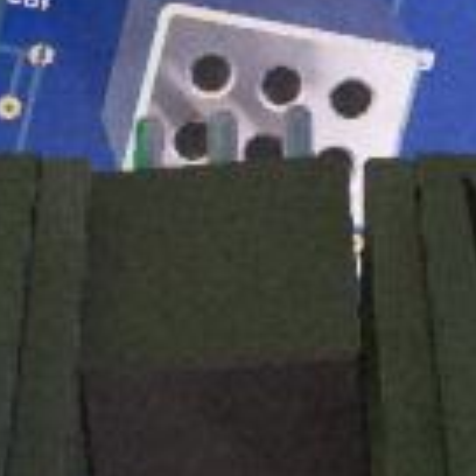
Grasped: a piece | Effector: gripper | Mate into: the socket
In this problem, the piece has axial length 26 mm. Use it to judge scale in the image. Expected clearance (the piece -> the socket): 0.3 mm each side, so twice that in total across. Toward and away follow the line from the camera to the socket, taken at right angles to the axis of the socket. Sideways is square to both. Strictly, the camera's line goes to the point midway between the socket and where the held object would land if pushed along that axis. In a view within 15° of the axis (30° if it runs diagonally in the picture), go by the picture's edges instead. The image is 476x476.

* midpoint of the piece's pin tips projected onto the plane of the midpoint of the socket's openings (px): [221, 143]
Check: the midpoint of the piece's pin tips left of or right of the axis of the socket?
left
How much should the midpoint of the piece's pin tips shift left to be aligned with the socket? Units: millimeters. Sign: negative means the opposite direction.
-3
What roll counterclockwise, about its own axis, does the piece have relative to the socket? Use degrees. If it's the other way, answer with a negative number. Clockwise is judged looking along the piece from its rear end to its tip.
19
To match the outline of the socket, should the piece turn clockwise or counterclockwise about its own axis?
clockwise
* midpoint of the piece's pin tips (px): [226, 155]
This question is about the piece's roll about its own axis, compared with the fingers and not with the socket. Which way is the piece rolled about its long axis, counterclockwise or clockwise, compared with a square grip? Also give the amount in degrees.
5° counterclockwise
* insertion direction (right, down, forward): [-0.14, -0.33, 0.94]
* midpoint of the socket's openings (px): [273, 121]
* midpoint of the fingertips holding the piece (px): [226, 279]
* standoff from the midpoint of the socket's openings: 2 mm
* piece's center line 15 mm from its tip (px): [226, 313]
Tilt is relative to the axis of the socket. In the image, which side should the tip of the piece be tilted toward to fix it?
Left
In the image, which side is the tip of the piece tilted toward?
Right
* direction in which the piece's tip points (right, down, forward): [0.00, -0.44, 0.90]
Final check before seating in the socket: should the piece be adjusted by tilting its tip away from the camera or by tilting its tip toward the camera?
It should be adjusted by tilting its tip 3° away from the camera.
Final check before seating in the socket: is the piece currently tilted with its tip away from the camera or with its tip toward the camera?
It is tilted with its tip 3° toward the camera.
